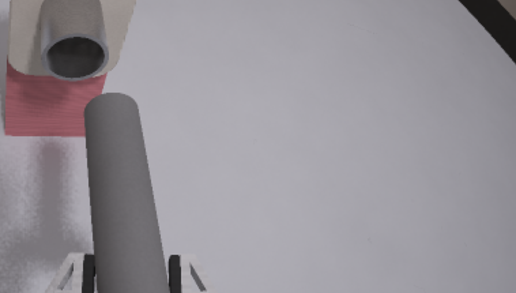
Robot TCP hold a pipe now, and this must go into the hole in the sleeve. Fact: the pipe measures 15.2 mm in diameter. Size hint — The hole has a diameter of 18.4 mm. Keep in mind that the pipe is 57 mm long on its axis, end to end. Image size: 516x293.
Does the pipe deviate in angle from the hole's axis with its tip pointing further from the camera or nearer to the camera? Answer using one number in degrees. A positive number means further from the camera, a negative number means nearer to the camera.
+7
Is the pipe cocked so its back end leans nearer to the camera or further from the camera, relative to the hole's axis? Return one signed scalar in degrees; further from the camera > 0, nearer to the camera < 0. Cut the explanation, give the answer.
-7
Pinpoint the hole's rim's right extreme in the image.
(104, 54)
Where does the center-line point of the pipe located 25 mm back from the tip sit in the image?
(120, 186)
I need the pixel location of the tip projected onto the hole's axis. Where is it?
(81, 119)
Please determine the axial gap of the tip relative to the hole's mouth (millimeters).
23.6
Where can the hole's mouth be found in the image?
(75, 58)
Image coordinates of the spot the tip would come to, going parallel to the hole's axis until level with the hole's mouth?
(102, 51)
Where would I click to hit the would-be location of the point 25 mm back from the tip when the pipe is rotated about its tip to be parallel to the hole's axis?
(123, 192)
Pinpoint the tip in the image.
(111, 112)
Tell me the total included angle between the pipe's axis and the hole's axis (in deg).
7
